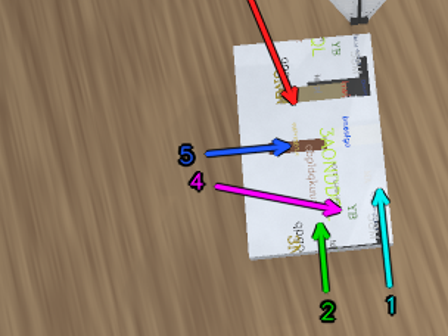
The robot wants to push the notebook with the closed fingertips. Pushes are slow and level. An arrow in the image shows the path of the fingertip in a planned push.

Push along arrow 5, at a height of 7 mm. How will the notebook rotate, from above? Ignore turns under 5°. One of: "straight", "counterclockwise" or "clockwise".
straight
